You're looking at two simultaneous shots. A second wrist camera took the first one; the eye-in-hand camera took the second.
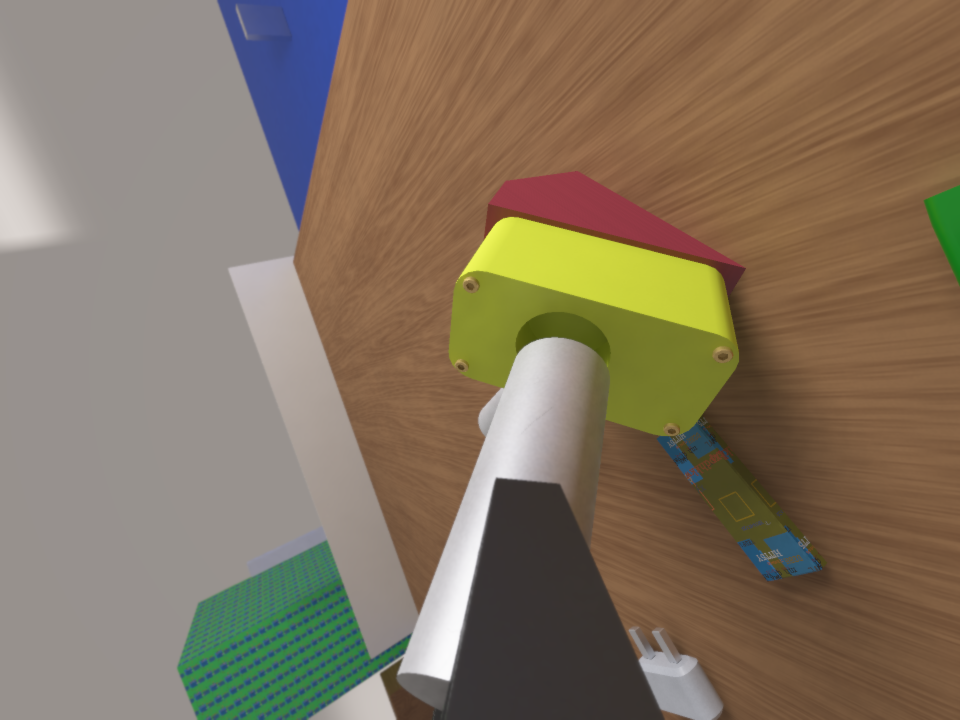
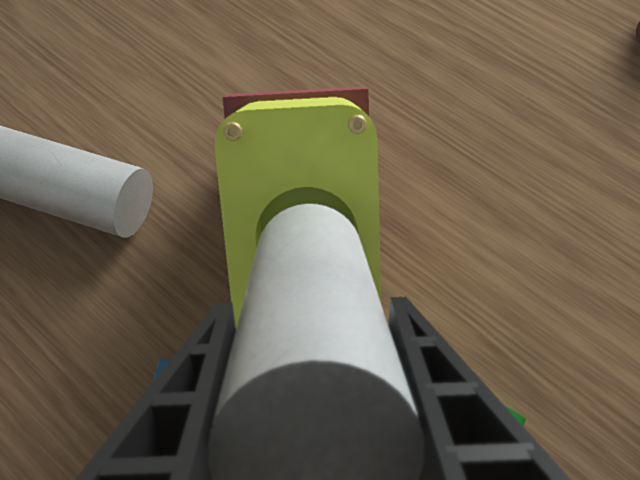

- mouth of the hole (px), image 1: (561, 351)
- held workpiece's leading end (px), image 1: (560, 376)
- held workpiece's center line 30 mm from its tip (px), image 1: (540, 457)
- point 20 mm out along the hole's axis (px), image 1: (549, 395)
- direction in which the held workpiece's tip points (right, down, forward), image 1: [0.28, -0.64, 0.71]
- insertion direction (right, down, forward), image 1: [0.29, -0.64, 0.71]
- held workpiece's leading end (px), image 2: (309, 255)
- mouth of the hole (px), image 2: (307, 237)
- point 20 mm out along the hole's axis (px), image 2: (307, 260)
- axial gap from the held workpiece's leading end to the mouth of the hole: 12 mm
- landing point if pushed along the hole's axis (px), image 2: (309, 242)
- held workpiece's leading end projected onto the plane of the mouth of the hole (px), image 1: (566, 351)
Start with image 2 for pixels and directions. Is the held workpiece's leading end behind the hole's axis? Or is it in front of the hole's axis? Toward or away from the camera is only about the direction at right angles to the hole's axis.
behind
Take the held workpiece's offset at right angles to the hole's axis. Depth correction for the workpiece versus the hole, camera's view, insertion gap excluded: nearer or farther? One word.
nearer
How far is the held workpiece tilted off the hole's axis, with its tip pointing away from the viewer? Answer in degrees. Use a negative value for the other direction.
0
